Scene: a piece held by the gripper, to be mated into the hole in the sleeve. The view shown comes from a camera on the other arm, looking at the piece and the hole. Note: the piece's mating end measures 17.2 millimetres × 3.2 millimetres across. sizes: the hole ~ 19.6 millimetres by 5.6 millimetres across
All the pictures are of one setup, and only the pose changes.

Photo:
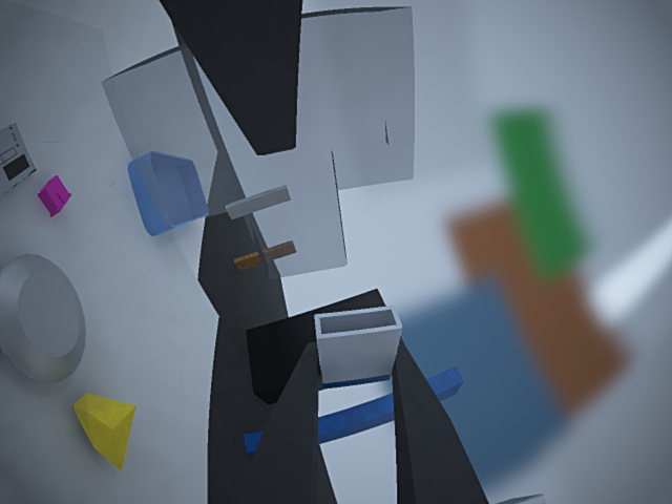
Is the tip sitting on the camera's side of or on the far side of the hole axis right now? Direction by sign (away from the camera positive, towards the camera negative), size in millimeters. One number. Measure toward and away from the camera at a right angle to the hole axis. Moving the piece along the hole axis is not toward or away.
0
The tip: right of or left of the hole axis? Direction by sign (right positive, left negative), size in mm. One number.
-11
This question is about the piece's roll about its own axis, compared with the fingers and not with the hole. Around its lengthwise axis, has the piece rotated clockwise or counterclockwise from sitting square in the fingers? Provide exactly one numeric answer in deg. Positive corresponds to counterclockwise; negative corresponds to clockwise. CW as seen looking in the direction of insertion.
0.0
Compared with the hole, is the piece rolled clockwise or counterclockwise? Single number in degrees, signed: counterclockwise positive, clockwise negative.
0.0
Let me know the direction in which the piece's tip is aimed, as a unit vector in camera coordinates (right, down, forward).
[0.11, 0.71, 0.70]

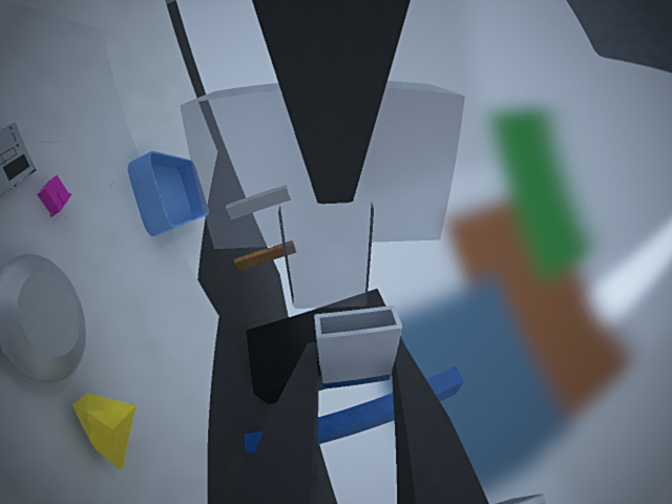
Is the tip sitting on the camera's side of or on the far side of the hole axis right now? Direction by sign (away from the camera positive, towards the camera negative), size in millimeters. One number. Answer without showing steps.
-2
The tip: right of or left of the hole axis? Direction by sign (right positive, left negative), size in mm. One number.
-7
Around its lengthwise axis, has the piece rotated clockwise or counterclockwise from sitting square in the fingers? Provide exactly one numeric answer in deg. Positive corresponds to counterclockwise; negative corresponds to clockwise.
0.0
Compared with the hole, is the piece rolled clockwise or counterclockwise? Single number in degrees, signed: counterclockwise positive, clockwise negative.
-4.5
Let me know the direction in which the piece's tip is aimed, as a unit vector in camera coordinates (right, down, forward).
[0.01, 0.79, 0.61]

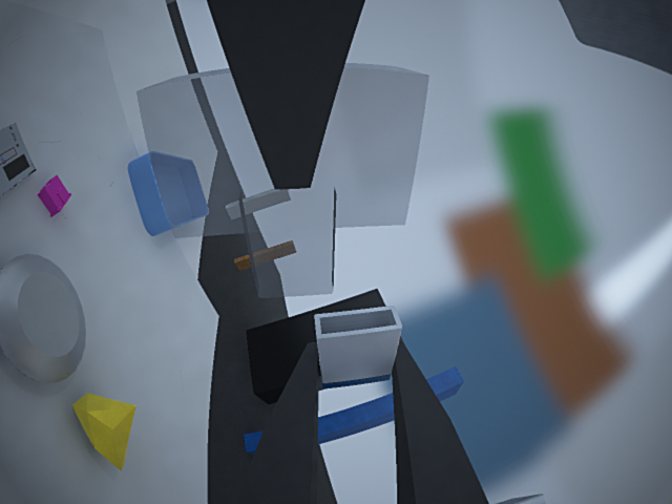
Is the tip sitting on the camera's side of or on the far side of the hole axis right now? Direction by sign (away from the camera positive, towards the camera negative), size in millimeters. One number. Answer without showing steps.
0
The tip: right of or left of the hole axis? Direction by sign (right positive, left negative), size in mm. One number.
-15
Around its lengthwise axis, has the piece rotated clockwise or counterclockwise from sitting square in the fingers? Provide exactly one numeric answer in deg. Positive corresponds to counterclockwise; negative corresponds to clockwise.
0.0
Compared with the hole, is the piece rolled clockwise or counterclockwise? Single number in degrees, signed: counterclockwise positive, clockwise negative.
0.0
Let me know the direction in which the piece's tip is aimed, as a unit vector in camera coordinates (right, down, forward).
[-0.03, 0.77, 0.64]

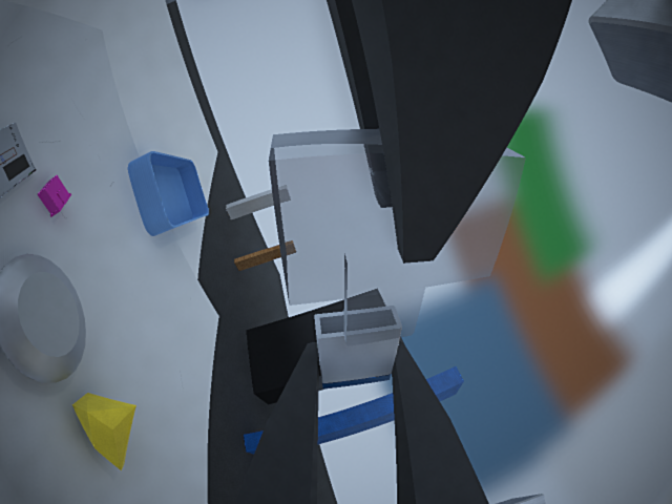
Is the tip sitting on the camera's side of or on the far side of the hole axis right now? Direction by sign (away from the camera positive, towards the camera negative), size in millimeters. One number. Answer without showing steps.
-4
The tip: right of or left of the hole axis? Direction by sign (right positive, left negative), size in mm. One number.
6
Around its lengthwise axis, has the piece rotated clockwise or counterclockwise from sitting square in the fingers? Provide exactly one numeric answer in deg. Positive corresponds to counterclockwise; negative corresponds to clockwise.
5.2
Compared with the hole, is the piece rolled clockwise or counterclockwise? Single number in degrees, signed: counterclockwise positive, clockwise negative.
2.1
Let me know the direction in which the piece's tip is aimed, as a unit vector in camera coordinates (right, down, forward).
[0.01, 0.81, 0.59]

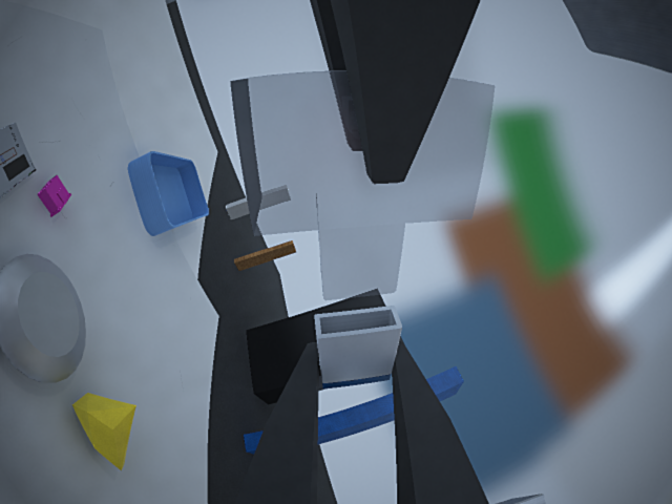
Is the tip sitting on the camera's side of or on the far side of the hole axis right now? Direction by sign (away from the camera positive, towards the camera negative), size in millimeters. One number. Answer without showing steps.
0
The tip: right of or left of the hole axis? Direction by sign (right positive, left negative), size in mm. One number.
0
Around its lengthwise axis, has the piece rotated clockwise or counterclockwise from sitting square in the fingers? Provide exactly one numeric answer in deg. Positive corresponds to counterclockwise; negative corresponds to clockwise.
0.0
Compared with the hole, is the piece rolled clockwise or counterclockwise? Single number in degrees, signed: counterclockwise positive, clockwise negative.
0.0
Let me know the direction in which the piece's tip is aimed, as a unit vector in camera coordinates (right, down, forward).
[0.02, 0.81, 0.59]

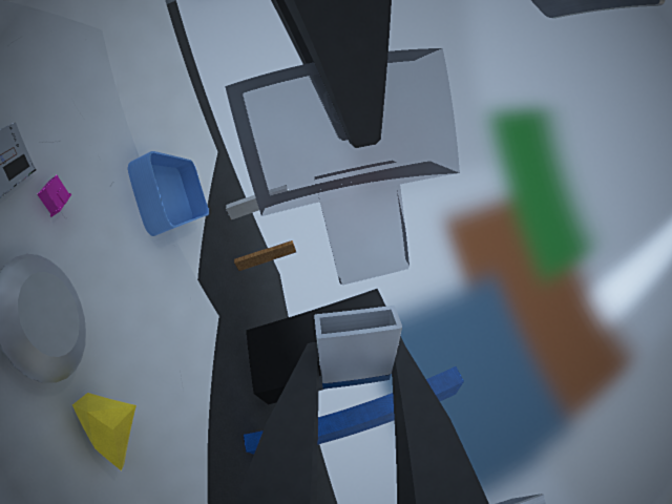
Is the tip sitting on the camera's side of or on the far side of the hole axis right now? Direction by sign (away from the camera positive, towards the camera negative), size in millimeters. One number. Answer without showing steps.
4
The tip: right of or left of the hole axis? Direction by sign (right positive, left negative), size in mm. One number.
3
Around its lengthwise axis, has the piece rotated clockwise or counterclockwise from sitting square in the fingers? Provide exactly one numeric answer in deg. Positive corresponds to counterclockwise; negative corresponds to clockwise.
0.0
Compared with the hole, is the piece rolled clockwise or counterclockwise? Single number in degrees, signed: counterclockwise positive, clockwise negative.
0.0
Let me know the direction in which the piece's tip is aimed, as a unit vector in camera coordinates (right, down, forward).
[0.20, 0.87, 0.45]
